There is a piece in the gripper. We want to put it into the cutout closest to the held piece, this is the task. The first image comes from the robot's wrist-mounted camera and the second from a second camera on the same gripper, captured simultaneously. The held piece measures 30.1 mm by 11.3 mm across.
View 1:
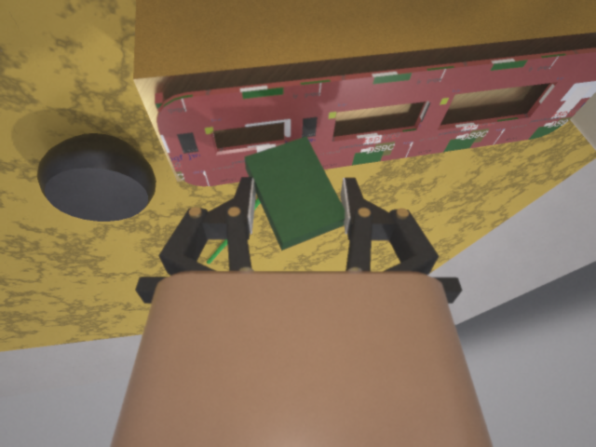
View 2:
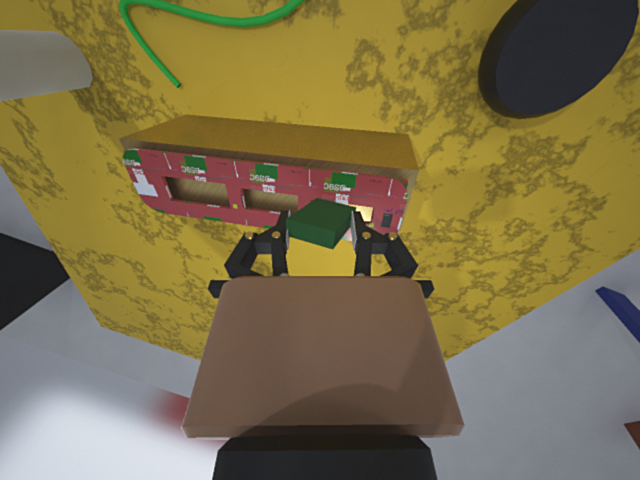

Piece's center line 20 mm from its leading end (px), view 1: (293, 189)
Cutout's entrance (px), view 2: (349, 213)
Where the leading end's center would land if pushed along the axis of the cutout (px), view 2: (336, 205)
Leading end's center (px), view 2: (335, 209)
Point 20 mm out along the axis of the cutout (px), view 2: (346, 229)
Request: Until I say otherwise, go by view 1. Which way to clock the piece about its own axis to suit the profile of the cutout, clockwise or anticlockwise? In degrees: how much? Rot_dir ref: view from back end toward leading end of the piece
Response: 0 degrees
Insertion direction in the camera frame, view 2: [0.19, -0.63, 0.76]
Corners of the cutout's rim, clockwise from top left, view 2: (328, 202), (373, 208), (370, 223), (327, 217)
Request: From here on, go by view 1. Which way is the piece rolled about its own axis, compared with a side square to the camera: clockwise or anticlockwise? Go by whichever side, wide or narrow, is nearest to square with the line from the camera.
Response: Clockwise
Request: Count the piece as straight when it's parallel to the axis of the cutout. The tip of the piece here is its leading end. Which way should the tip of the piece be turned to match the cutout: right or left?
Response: Right
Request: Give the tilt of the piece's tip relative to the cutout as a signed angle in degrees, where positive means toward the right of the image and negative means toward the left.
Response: -11°
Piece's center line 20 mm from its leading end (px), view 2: (324, 219)
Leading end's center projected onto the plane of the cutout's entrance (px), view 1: (273, 143)
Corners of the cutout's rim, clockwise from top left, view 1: (212, 132), (285, 123), (285, 144), (217, 153)
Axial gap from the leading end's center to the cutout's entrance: 6.0 mm
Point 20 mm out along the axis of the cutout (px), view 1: (257, 172)
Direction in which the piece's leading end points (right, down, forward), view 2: [0.39, -0.43, 0.81]
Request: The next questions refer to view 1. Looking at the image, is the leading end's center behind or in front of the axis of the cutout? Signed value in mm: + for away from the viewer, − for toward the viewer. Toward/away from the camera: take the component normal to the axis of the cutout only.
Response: 6.0
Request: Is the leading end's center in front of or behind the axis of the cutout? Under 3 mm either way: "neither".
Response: Behind
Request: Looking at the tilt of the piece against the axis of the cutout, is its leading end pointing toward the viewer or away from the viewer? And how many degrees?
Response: 12 degrees toward
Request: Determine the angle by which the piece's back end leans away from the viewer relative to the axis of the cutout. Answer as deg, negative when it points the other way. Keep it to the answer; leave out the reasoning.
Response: 12
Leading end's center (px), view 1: (275, 153)
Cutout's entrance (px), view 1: (250, 138)
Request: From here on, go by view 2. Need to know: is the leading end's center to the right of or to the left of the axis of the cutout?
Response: Left
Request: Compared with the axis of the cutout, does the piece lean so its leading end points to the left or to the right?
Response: Right
